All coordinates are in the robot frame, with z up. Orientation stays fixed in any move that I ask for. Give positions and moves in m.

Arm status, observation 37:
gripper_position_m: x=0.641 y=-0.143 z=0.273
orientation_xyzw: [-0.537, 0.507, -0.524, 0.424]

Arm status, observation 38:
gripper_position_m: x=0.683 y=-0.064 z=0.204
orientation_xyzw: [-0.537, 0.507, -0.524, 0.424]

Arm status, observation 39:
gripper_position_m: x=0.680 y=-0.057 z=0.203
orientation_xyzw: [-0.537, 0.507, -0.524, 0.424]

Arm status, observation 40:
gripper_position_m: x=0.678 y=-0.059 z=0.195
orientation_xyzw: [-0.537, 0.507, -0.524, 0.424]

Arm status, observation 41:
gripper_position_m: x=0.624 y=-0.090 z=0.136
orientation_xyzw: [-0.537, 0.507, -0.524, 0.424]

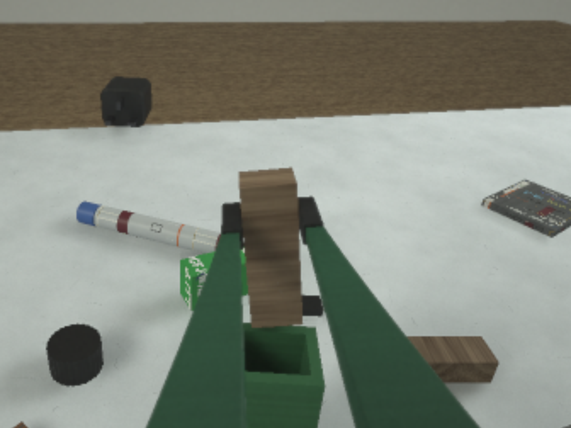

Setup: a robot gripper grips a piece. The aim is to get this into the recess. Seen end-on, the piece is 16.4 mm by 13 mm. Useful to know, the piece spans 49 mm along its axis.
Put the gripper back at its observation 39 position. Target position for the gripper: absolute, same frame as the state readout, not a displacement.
x=0.680 y=-0.057 z=0.203
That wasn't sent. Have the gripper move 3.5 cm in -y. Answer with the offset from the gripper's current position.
x=0.000 y=-0.035 z=0.000
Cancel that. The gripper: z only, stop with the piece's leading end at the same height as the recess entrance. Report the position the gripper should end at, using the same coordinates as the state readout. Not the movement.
x=0.624 y=-0.090 z=0.133
